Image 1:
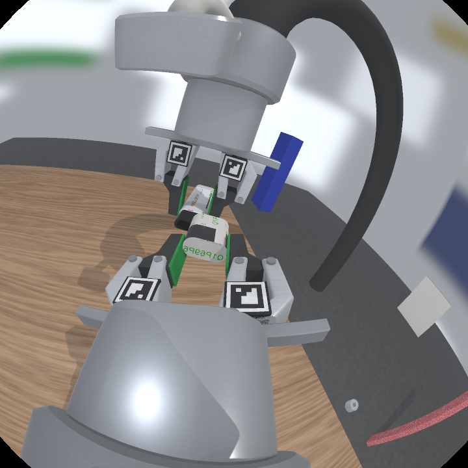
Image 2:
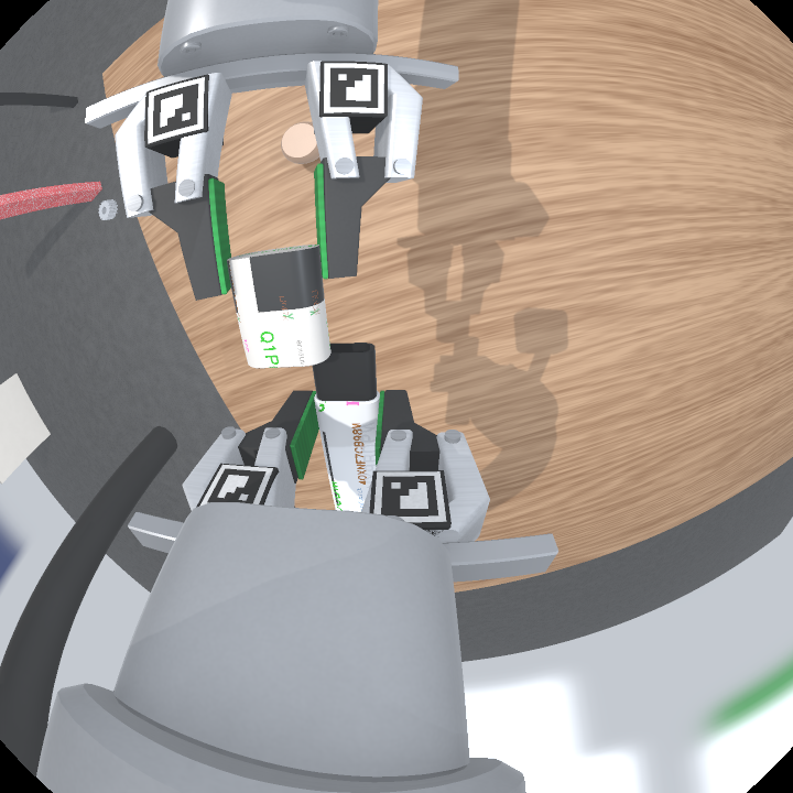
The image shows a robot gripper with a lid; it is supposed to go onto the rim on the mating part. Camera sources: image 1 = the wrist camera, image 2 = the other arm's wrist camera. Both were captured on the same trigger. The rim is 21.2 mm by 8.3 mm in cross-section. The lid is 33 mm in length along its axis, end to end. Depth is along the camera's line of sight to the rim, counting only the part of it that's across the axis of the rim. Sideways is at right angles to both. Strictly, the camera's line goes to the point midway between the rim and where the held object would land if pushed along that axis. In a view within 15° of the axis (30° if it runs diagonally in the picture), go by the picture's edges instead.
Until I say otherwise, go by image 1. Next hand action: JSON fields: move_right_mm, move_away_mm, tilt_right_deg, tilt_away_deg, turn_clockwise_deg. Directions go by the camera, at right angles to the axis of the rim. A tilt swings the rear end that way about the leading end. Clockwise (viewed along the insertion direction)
{"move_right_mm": -15.3, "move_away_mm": 8.7, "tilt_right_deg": -1, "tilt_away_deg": 0, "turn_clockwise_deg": 0}
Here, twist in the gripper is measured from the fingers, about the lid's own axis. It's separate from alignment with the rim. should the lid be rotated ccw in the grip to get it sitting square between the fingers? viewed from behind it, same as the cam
yes
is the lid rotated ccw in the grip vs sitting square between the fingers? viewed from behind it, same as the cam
no
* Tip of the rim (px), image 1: x=187, y=226
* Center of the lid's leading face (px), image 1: x=210, y=224
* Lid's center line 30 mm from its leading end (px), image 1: x=205, y=247
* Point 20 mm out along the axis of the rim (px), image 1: x=181, y=240
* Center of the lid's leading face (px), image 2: x=288, y=357
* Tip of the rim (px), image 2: x=342, y=348
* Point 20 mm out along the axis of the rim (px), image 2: x=337, y=287
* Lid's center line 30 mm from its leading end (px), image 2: x=273, y=261
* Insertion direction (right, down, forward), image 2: [0.00, 0.85, 0.53]
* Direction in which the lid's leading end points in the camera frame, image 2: [0.02, 0.85, 0.53]
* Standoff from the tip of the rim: 0.5 mm
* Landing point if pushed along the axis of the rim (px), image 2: x=288, y=358
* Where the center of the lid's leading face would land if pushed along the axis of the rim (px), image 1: x=210, y=224
